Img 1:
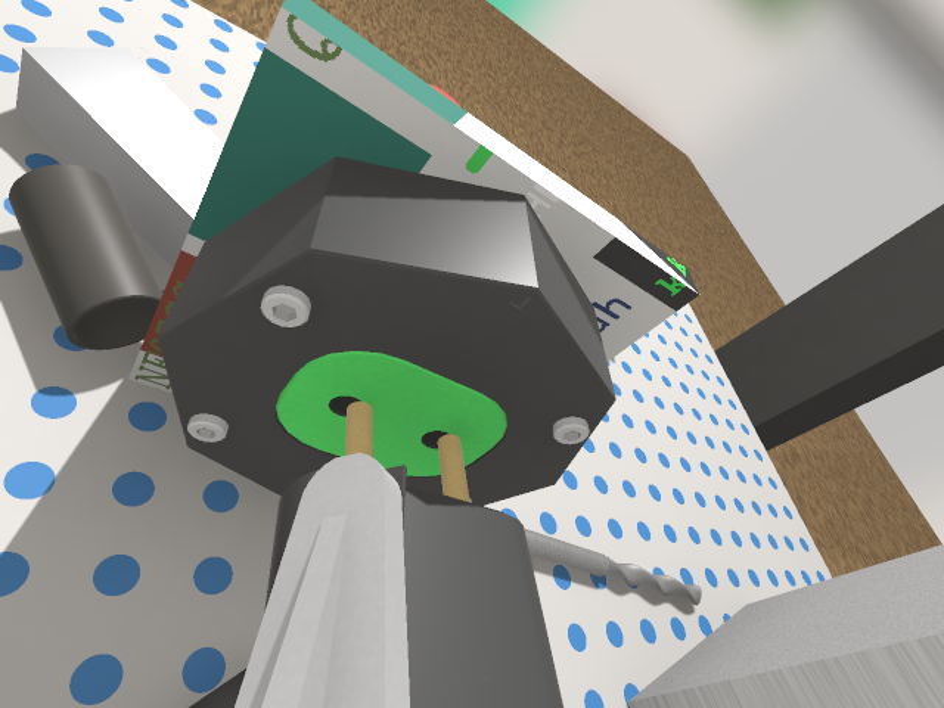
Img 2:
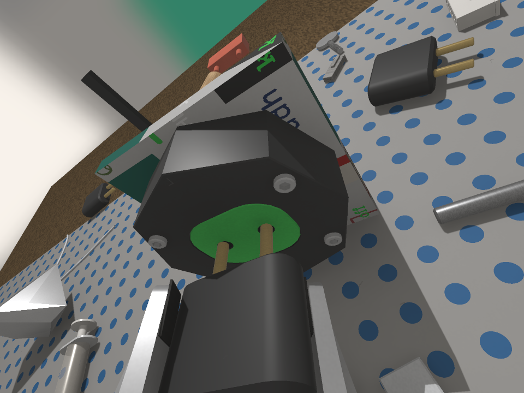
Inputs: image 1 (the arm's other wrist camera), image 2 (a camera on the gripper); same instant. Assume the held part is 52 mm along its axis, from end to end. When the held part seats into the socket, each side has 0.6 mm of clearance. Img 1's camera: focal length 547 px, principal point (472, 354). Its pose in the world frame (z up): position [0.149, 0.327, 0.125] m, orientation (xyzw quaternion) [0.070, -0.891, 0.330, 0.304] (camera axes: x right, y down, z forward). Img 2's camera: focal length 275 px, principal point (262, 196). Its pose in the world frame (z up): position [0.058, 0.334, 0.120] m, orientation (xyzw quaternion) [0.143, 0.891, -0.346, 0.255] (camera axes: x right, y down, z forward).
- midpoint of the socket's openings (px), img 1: (394, 424)
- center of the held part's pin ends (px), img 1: (406, 424)
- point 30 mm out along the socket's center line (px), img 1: (378, 594)
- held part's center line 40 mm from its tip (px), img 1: (421, 666)
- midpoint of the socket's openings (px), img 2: (245, 237)
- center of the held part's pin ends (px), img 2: (244, 235)
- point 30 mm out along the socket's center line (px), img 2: (242, 321)
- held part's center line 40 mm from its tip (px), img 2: (234, 354)
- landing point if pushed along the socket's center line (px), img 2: (244, 234)
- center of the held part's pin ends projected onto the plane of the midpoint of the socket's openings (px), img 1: (406, 420)

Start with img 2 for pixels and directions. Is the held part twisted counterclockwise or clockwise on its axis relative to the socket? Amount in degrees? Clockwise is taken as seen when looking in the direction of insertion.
clockwise, 2 degrees

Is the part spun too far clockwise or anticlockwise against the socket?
clockwise

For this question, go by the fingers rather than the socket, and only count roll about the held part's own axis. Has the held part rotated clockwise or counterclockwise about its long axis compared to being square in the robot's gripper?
counterclockwise

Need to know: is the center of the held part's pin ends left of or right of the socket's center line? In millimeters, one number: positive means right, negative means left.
0

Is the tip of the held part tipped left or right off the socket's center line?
right

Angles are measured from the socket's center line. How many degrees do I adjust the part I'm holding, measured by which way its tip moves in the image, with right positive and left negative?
-2°

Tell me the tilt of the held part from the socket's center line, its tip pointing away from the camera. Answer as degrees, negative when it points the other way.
+8

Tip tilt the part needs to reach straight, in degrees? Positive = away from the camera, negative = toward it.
-8°

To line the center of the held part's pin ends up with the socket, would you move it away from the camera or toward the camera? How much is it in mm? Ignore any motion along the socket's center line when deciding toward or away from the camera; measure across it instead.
away, 3 mm
